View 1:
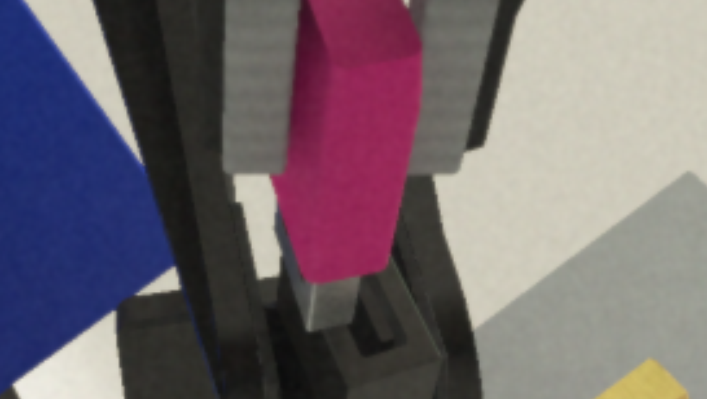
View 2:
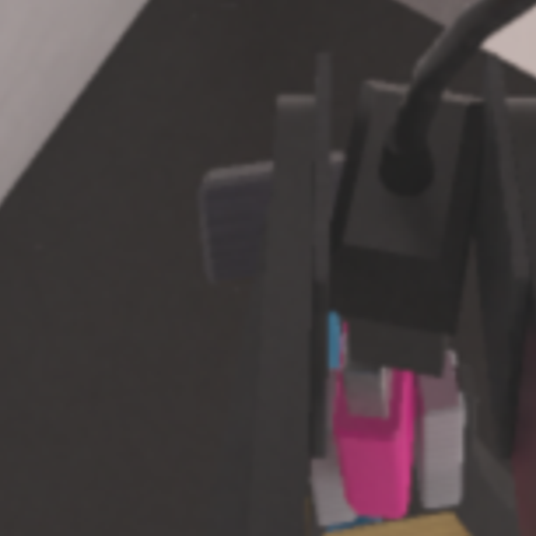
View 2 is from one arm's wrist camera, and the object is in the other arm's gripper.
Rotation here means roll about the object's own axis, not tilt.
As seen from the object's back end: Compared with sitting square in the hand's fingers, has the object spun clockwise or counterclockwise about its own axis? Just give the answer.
counterclockwise
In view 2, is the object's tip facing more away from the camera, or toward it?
toward
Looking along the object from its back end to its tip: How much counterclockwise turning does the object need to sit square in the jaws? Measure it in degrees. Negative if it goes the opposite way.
-14
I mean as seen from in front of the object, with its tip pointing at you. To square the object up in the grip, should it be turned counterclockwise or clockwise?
counterclockwise
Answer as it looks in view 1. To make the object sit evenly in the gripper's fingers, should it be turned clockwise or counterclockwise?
clockwise
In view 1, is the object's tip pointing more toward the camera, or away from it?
away
